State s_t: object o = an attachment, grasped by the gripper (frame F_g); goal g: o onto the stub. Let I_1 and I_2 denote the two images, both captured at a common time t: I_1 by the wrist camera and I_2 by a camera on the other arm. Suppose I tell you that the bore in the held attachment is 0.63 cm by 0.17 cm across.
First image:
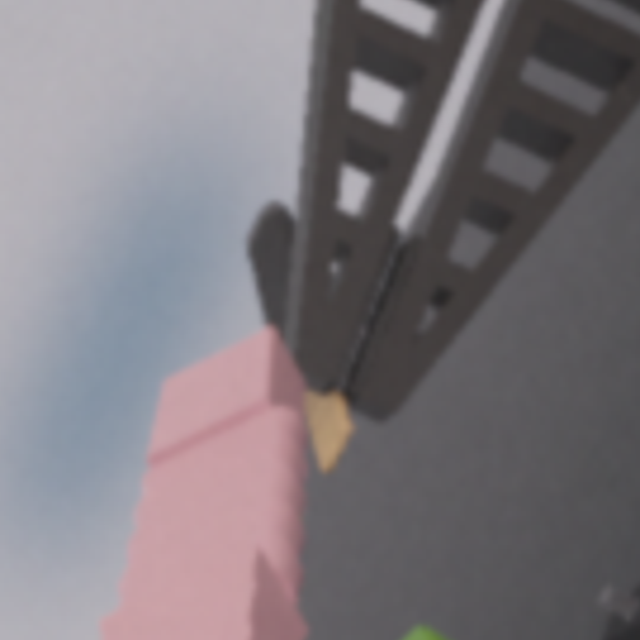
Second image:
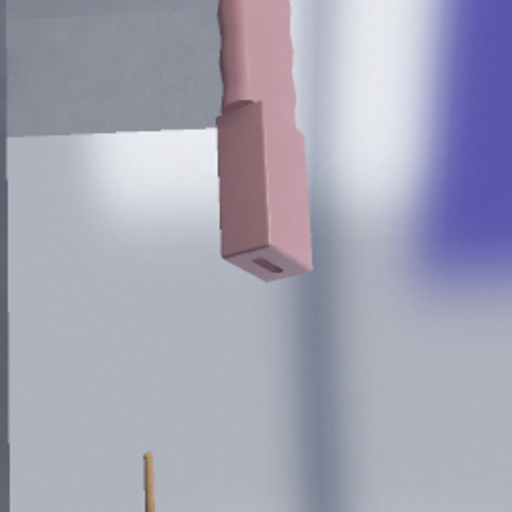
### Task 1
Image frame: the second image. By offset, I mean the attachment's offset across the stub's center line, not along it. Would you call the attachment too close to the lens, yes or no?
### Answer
Yes
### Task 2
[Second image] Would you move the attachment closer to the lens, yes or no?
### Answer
No
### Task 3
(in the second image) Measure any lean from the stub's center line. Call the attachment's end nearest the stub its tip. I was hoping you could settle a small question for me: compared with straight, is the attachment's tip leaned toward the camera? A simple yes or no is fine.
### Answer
Yes
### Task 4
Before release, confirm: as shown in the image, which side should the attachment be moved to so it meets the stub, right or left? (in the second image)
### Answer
Left
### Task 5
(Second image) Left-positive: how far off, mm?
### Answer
-15.9 mm
